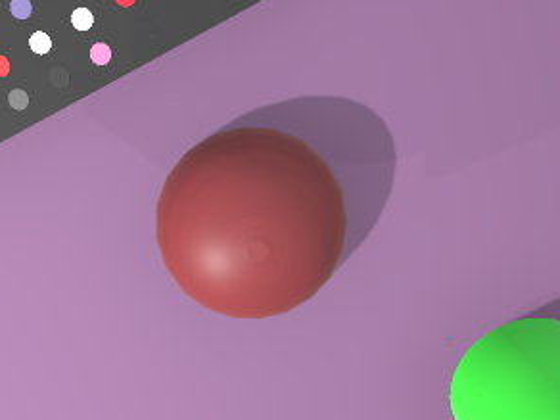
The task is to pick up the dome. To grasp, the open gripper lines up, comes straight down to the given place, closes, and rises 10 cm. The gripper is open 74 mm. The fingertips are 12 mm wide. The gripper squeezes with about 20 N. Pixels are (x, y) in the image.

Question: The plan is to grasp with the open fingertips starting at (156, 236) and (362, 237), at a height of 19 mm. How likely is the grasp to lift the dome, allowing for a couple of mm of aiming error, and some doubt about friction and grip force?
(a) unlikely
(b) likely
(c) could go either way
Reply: c
